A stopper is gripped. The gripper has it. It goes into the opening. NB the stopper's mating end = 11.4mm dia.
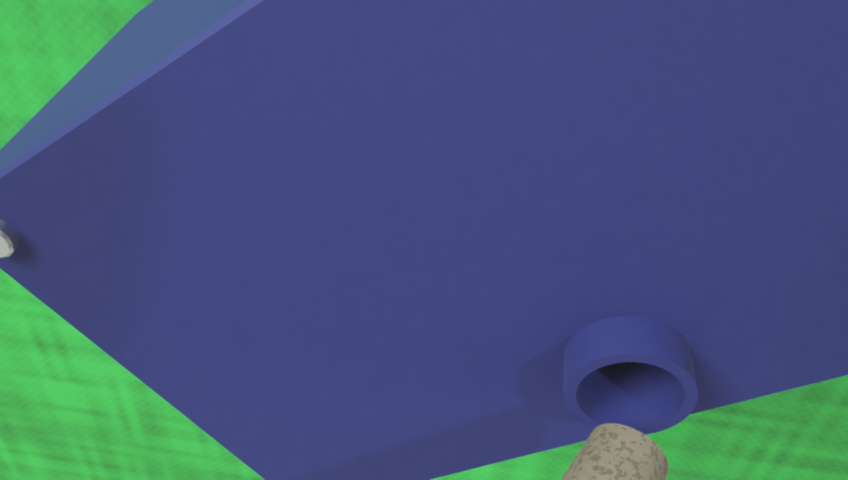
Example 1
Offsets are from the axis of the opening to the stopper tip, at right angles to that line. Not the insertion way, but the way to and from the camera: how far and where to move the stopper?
3.3 mm closer to the camera
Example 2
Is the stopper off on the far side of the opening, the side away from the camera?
Yes
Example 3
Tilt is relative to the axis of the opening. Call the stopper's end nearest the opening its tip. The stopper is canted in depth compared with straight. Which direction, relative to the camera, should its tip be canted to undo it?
Toward the camera
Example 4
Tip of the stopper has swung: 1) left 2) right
2
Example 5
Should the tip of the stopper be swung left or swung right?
It should be swung left.
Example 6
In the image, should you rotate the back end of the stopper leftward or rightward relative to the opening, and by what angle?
Rightward, 24°
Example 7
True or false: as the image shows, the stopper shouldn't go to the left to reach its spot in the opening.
True
